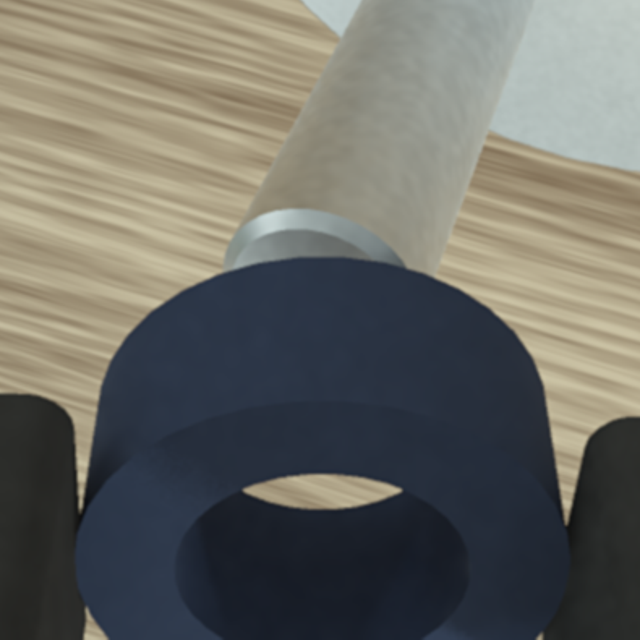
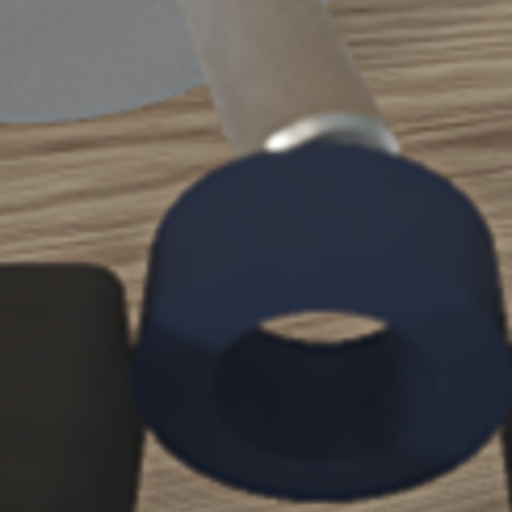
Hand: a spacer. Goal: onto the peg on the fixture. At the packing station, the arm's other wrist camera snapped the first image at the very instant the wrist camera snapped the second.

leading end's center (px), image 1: (322, 420)
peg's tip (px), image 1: (315, 300)
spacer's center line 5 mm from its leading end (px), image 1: (322, 527)
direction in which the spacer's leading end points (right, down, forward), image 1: [0.00, -0.61, 0.80]
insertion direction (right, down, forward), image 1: [0.28, -0.57, 0.77]
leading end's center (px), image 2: (323, 271)
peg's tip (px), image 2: (328, 183)
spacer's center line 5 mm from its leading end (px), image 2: (323, 354)
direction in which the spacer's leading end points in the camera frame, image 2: [0.00, -0.61, 0.80]
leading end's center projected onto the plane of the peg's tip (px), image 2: (290, 188)
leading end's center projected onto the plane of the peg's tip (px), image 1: (364, 316)
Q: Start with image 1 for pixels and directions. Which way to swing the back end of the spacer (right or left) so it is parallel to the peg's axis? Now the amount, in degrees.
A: 16 deg left
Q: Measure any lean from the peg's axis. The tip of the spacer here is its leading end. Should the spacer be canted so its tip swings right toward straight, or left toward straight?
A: Right
